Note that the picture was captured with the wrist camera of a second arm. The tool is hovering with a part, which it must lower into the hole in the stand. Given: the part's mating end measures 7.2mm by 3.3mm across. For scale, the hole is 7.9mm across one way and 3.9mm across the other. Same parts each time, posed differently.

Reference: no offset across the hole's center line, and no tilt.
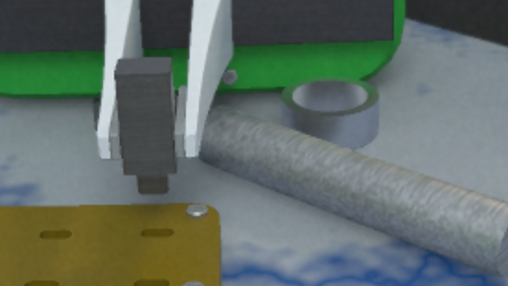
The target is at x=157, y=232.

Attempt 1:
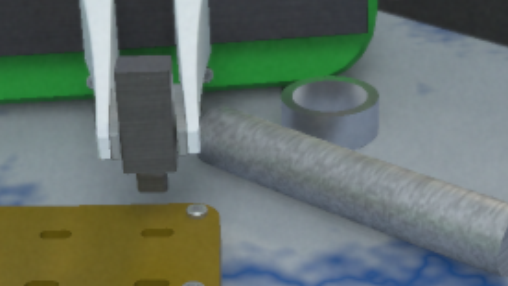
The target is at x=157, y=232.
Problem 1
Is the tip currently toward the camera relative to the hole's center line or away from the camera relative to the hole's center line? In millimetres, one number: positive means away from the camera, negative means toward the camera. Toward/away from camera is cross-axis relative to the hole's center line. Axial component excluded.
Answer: -0.2
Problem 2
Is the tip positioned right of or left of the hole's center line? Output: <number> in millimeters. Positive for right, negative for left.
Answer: 0.0

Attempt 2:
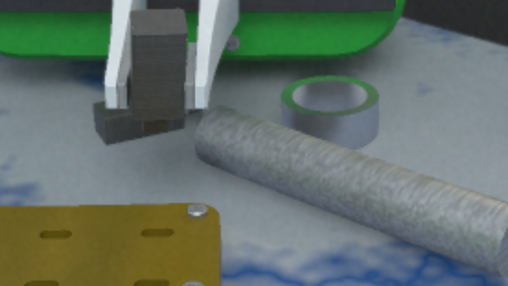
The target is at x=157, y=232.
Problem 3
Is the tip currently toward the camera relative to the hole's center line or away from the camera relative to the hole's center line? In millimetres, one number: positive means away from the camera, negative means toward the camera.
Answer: 11.7
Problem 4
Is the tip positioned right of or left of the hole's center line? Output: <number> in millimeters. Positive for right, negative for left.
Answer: 2.0

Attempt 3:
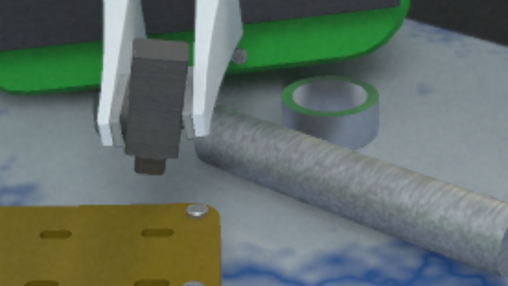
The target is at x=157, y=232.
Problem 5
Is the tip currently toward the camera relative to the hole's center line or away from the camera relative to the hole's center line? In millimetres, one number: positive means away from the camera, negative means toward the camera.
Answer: 1.3
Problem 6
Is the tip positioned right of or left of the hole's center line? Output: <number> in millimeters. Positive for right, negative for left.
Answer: -0.6

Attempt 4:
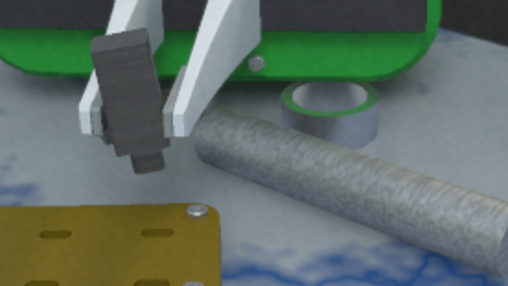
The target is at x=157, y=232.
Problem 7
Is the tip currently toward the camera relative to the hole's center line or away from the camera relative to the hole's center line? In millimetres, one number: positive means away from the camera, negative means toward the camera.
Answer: -5.4
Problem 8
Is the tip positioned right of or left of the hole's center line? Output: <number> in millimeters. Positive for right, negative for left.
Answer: -0.4

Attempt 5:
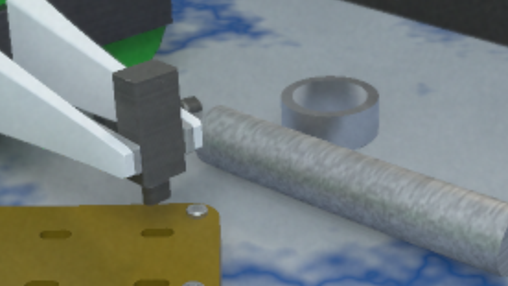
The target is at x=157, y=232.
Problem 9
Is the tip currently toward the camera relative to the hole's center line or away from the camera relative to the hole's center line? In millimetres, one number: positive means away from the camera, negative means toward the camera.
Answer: -3.4
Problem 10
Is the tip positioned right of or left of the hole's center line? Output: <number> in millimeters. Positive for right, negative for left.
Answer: 0.7

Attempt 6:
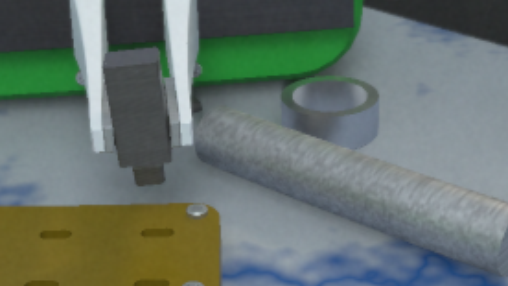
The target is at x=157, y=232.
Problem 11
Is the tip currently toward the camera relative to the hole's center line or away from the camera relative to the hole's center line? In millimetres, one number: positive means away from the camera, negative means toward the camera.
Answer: 2.9
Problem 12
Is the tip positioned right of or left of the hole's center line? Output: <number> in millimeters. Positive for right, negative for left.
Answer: -0.5

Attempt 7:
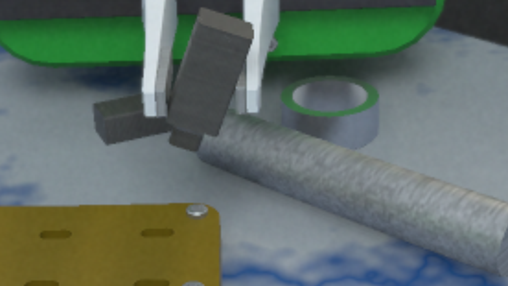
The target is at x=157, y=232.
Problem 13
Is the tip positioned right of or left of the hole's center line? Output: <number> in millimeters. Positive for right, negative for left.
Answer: 7.6
